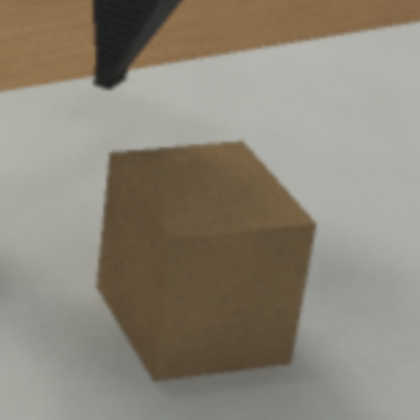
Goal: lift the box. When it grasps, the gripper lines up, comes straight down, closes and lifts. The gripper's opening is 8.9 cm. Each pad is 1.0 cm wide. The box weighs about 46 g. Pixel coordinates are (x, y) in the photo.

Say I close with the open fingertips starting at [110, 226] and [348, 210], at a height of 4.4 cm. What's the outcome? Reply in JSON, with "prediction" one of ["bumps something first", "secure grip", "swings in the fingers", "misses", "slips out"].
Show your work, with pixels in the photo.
Way in: clear.
The fingers overlap it by 1.4 cm from their tips.
Width at the pads: 5.2 cm
Once gripped, the pads press on it head-on.
Weight: about 46 g
Center of mass: [199, 257], 0.2 cm horizontally from the middle of where it's gripped
The pads can hold that.
Answer: {"prediction": "secure grip"}
